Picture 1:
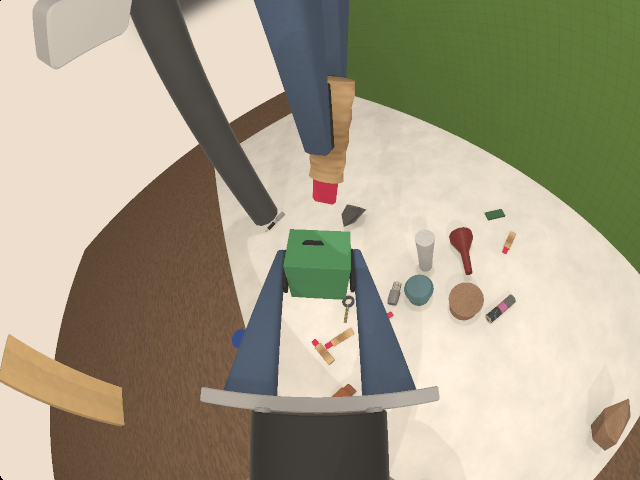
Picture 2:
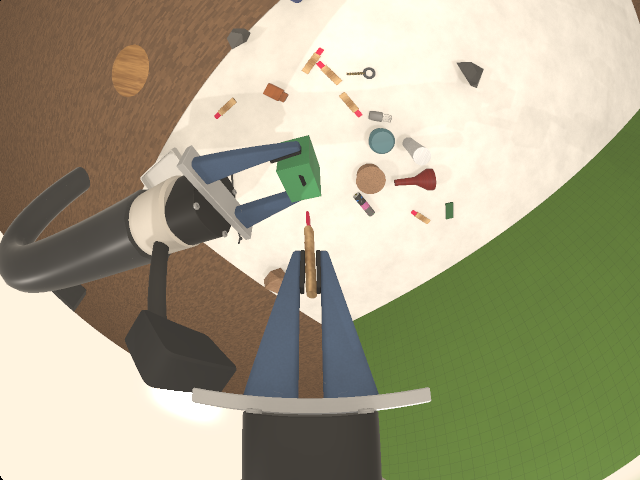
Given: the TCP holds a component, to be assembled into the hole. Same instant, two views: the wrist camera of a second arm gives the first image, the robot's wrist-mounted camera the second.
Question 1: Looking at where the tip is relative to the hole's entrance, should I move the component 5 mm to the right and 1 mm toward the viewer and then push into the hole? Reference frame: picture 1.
Not yet. That move goes the wrong way. Tilt the component's back end 3.3 degrees to the left, pivoting on its tip. Roll it 9.7 degrees anticlockwise, as seen from its back end. Move the component 5 mm to the left and 1 mm toward the viewer. Then guide it straight in.
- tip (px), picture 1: (324, 201)
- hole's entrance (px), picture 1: (313, 242)
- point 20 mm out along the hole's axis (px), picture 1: (311, 211)
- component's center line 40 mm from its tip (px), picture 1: (332, 101)
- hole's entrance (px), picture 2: (302, 180)
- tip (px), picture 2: (308, 214)
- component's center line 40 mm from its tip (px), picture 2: (311, 281)
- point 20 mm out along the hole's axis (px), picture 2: (302, 204)
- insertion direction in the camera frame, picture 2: [-0.04, -0.82, 0.56]
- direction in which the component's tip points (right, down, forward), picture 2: [-0.06, -0.85, 0.52]
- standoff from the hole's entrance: 24 mm
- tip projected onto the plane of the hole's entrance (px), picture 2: (308, 185)
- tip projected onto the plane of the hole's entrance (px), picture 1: (324, 239)
